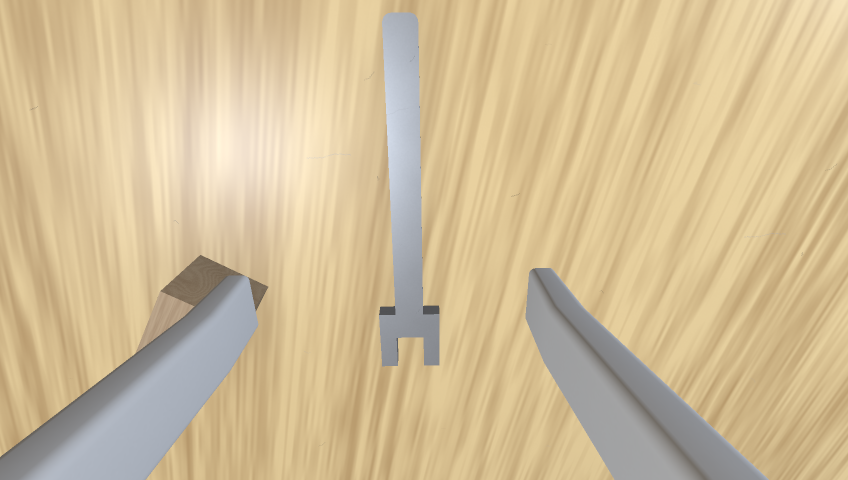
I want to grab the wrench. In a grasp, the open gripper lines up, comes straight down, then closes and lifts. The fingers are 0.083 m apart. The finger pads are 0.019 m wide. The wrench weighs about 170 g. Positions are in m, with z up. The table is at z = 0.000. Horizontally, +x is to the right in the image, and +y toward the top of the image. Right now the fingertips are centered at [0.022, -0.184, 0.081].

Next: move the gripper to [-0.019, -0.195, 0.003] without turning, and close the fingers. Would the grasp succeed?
No

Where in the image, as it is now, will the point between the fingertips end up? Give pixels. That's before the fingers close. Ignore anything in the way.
[316, 234]

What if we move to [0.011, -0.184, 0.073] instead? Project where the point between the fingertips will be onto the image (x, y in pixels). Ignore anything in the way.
[357, 286]

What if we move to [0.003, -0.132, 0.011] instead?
[350, 96]

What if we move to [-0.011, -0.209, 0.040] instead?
[318, 299]

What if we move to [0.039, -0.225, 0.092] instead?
[445, 428]

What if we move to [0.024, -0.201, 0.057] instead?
[401, 304]

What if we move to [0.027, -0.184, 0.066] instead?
[409, 276]

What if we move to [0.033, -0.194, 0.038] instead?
[425, 263]

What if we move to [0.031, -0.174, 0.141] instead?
[419, 433]
